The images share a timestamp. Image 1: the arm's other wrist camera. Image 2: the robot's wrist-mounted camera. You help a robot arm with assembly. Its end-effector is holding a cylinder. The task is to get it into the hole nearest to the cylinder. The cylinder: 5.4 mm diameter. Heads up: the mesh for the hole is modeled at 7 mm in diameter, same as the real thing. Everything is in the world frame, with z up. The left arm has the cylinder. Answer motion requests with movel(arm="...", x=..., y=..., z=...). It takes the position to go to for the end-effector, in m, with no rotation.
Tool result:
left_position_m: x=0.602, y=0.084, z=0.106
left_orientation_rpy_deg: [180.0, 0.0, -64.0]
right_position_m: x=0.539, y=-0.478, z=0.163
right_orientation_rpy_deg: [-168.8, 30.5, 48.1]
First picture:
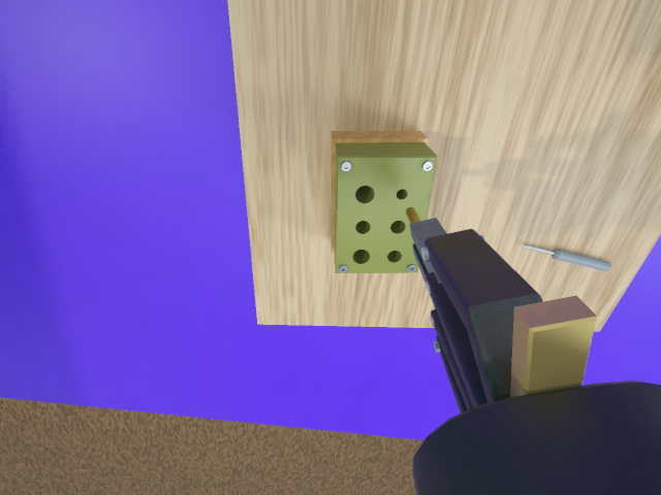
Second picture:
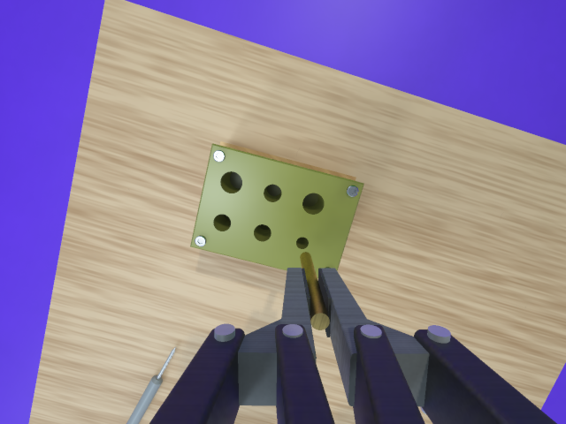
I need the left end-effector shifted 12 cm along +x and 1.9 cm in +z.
movel(arm="left", x=0.722, y=0.084, z=0.125)

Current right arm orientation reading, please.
[-168.8, 30.5, 48.1]

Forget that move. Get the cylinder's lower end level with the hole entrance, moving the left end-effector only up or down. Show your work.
Now at x=0.602, y=0.084, z=0.106
Move by x=0.000, y=0.000, z=-0.024
x: 0.602 + 0.000 = 0.602
y: 0.084 + 0.000 = 0.084
z: 0.106 - 0.024 = 0.082
Answer: movel(arm="left", x=0.602, y=0.084, z=0.082)
